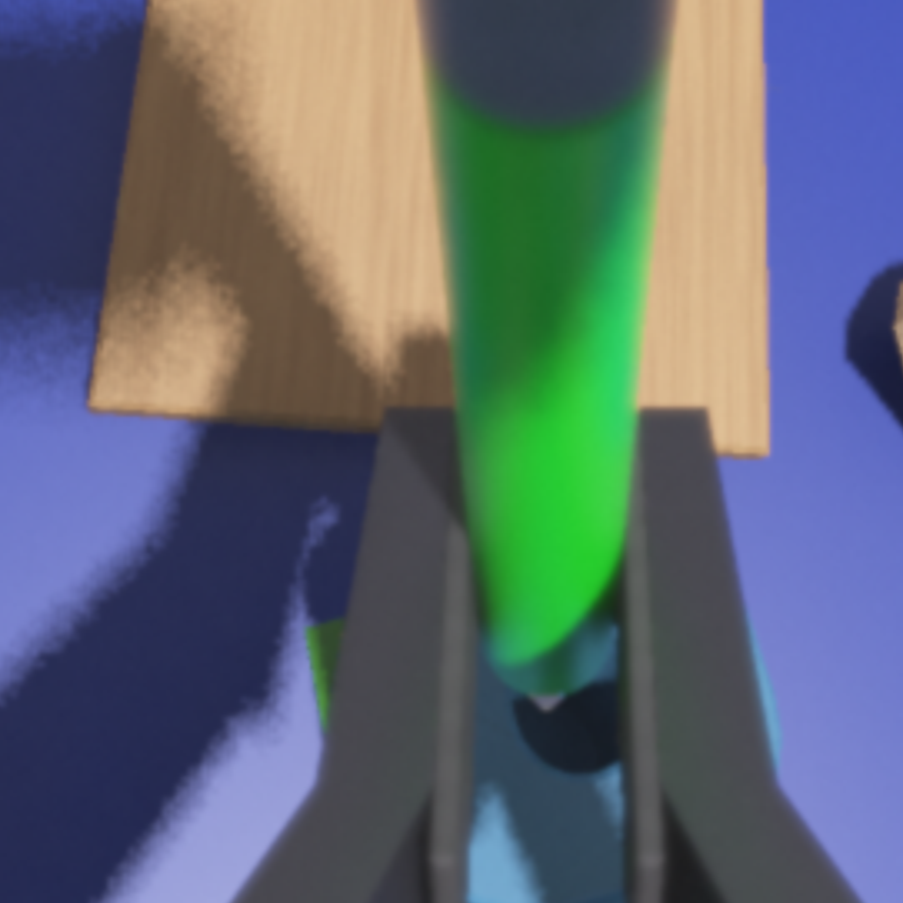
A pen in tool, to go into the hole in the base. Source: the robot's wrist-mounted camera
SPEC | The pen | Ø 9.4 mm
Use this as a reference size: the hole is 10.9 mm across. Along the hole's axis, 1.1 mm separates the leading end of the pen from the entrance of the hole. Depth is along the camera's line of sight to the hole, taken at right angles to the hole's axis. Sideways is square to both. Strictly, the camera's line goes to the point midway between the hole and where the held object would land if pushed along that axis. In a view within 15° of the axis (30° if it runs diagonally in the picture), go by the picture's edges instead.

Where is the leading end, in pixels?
[546, 703]
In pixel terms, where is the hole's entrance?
[580, 697]
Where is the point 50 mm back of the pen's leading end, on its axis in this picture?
[546, 489]
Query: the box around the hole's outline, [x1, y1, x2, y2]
[513, 625, 647, 772]
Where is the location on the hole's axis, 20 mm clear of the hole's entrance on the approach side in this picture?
[623, 629]
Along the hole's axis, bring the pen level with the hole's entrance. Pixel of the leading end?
[544, 707]
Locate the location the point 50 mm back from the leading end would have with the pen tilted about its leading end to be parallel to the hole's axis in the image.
[667, 498]
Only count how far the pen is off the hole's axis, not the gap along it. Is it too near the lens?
Yes
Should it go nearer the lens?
No
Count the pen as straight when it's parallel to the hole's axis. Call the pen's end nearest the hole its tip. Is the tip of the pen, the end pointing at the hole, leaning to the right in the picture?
Yes
